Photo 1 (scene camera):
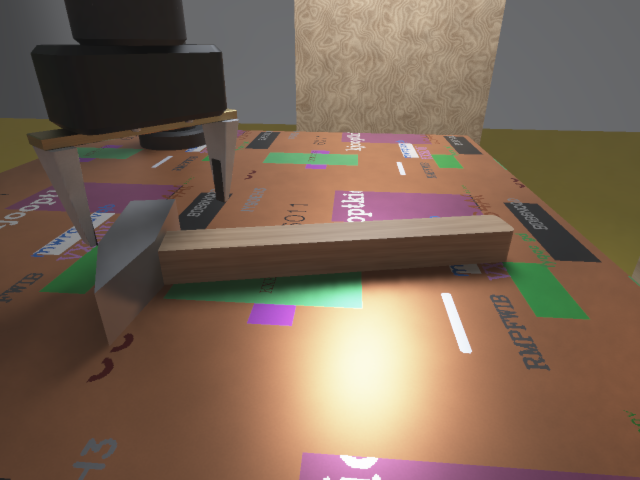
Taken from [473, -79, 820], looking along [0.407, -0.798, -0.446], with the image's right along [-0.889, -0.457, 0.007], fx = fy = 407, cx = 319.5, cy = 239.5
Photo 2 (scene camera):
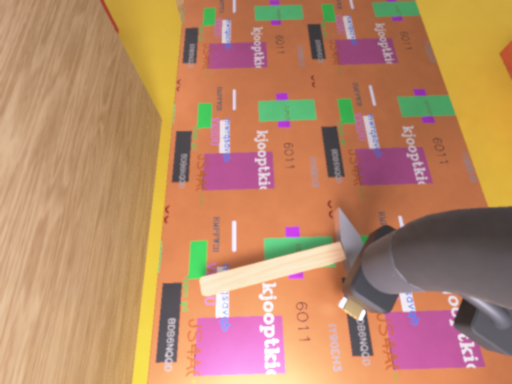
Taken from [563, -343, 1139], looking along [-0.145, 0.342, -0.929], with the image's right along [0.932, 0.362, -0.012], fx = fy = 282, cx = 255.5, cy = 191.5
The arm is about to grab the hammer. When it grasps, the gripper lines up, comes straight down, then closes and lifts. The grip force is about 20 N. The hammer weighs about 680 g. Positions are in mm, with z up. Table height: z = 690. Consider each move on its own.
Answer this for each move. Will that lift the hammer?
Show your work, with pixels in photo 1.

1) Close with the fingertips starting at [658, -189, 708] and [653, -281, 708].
Open fingertips: [100, 274] and [222, 215]
Their height above the table: 18 mm
Way in: a finger hits the hammer at [97, 258].
Answer: No.

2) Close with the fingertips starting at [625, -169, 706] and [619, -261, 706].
Open fingertips: [110, 315] and [244, 239]
Their height above the table: 16 mm
Way in: a finger hits the hammer at [98, 289].
Answer: No.
